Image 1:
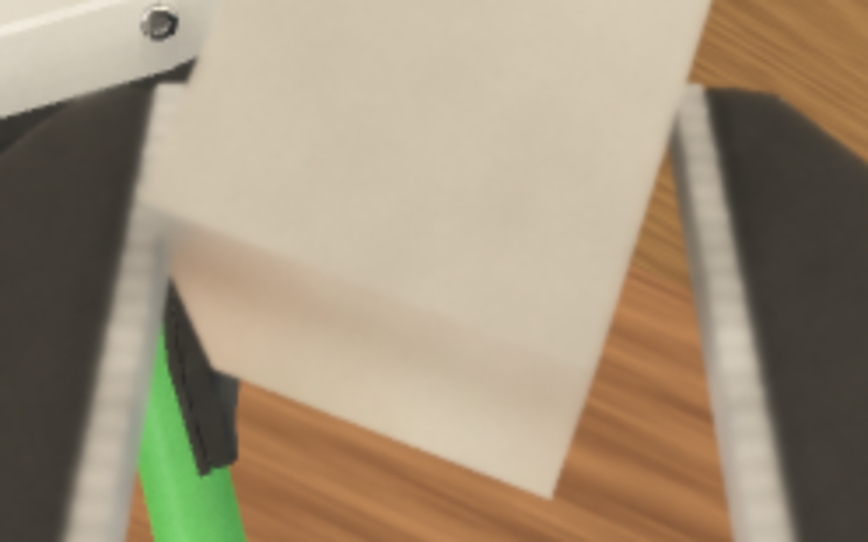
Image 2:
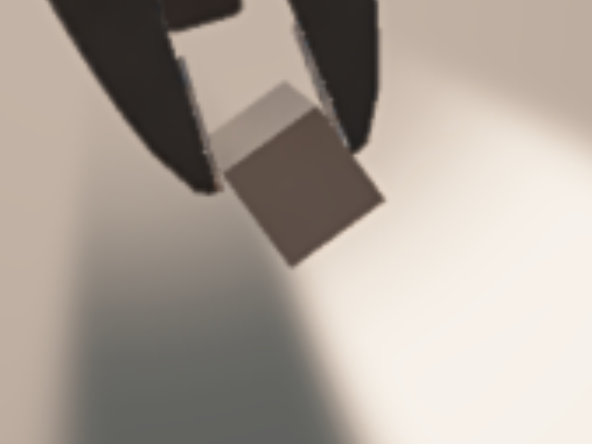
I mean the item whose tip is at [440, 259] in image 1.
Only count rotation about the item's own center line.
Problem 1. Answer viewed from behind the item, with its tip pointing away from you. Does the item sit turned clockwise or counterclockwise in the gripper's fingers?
Clockwise

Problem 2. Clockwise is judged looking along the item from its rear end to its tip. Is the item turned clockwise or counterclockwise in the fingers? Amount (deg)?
Clockwise, 20°

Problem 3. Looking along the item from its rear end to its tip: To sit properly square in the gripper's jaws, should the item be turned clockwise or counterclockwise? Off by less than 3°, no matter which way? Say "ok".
Counterclockwise

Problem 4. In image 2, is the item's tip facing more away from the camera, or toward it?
Toward
